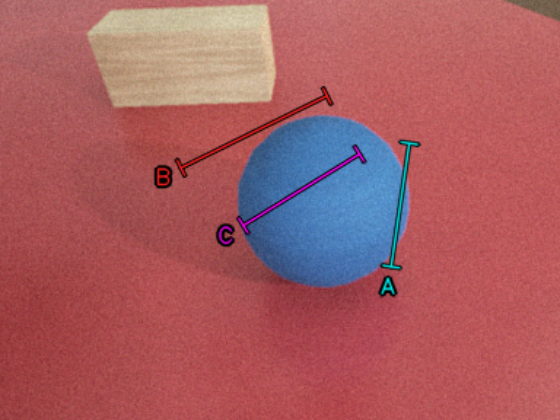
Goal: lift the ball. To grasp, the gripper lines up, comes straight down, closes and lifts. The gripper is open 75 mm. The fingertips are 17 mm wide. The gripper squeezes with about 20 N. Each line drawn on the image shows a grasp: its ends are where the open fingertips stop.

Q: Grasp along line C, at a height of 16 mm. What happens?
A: A finger hits the ball on the way in.
